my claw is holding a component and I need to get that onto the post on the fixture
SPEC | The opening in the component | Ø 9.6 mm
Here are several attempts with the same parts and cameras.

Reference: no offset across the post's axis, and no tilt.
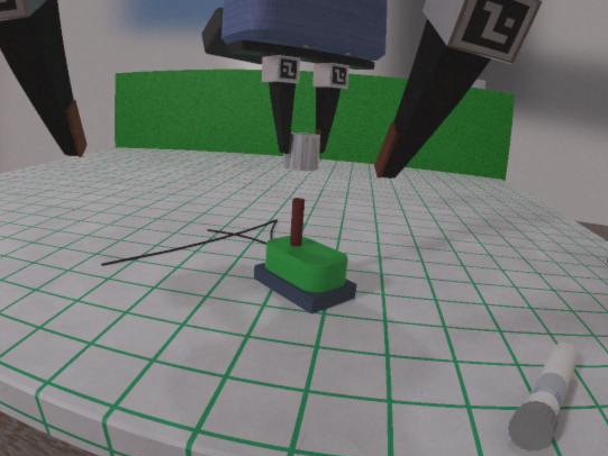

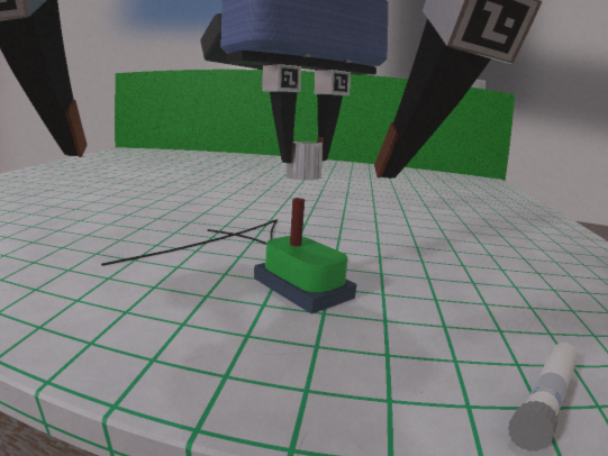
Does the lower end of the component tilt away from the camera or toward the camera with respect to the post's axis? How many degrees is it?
Toward, 1.3 degrees
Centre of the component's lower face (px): (303, 177)
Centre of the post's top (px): (298, 199)
